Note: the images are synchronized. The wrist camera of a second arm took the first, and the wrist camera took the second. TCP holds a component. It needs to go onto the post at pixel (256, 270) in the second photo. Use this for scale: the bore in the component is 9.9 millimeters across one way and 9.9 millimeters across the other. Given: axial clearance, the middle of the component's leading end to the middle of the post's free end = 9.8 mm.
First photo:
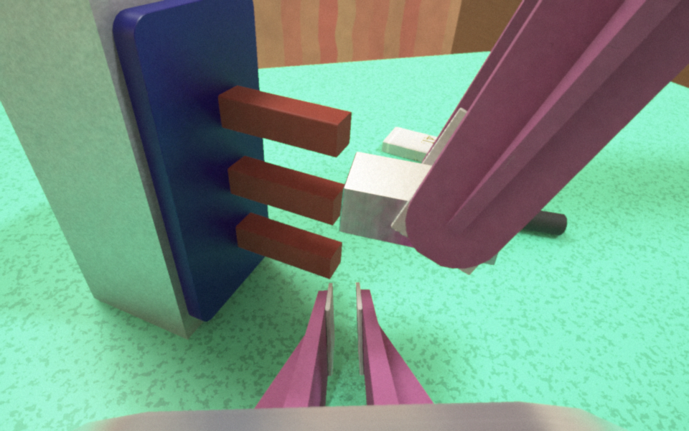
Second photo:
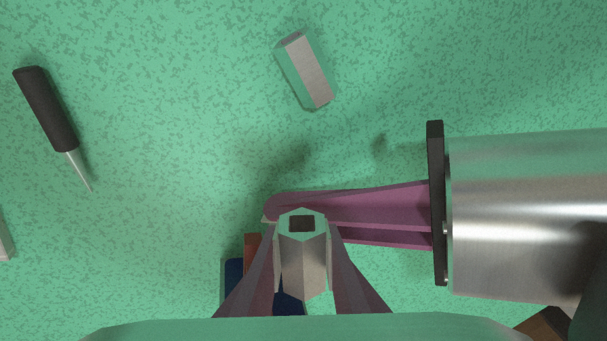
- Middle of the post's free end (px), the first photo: (339, 205)
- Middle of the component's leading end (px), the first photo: (350, 194)
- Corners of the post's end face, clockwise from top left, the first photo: (346, 183), (344, 209), (332, 226), (333, 200)
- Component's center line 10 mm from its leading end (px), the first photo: (393, 203)
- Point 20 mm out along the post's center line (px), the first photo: (404, 224)
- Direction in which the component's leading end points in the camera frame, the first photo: [-0.96, -0.21, 0.17]
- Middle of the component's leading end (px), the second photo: (304, 282)
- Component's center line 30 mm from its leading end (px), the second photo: (302, 228)
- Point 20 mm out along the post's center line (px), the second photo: (257, 237)
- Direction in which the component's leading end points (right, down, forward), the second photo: [0.03, 0.86, 0.51]
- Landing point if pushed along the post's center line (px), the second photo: (302, 297)
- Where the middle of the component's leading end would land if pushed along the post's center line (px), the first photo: (311, 183)
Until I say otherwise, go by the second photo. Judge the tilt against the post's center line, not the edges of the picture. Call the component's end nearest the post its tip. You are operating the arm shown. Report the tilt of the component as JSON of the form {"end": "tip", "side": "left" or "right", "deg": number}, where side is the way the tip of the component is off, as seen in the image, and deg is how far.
{"end": "tip", "side": "right", "deg": 8}
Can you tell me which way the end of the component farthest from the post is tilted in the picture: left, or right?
Left
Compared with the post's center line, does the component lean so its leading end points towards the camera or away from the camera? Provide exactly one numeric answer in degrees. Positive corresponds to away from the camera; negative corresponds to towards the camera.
2
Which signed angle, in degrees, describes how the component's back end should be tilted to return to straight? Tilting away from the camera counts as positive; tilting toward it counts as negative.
+2°
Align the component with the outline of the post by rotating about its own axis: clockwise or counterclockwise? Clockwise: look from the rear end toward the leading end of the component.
Counterclockwise
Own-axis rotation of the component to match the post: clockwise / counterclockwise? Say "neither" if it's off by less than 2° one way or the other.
Counterclockwise
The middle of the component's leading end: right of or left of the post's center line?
Right
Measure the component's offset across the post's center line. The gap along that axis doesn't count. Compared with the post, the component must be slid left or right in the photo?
Left
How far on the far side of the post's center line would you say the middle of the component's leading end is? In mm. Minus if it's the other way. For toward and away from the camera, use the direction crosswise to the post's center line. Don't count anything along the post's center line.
-14.1
